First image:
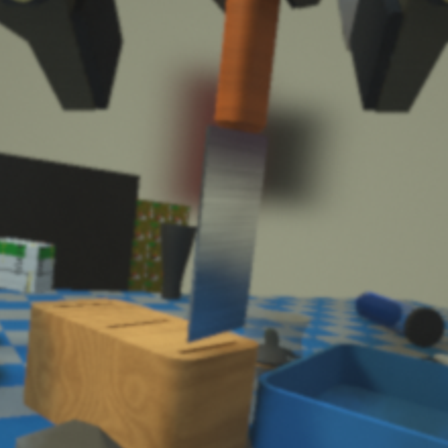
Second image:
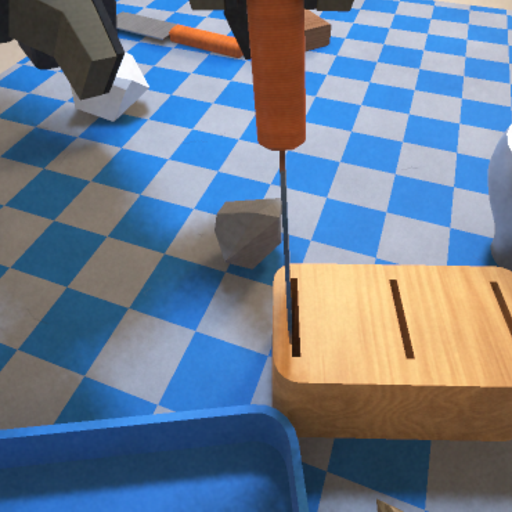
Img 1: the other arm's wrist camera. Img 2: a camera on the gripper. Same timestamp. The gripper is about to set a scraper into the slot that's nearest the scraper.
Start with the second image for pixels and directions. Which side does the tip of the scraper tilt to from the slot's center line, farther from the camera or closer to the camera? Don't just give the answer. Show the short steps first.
If it were straight, the scraper would be seen about 34° from end-on
It's seen about 39° from end-on
Its top leans 39 - 34 = 5° farther from the camera, so its tip points closer to the camera
Final answer: closer
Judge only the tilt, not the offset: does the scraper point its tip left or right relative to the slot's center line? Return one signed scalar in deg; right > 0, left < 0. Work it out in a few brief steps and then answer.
Tip at (289, 306)
50 mm back along its center line: (283, 176)
If it were straight, that would be at (297, 188)
The difference has a component of 14.6 px left
At about 4.05 px/mm, that's 14.6 / 4.05 = 3.6 mm
Its top leans asin(3.6 / 50) = 4° that way, so its tip points right
Final answer: 4
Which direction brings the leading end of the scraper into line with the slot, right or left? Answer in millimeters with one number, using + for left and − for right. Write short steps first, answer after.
Tip at (289, 306), slot at (294, 314)
Gap along the axis ≈ 4.5 mm
Pushed straight in, it lands at (289, 315)
Its miss has a component of 5.7 px left
Scale that way ≈ 3.19 px/mm
Offset = 5.7 / 3.19 = 1.8 mm
Final answer: -1.8
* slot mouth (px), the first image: (211, 347)
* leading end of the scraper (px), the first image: (217, 334)
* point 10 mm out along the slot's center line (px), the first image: (214, 315)
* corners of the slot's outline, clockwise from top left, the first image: (176, 351), (235, 341), (241, 343), (182, 354)
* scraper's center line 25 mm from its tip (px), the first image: (226, 255)
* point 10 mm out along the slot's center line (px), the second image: (296, 296)
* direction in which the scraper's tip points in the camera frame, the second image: [0.06, 0.82, 0.57]
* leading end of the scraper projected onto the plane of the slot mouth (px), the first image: (215, 348)
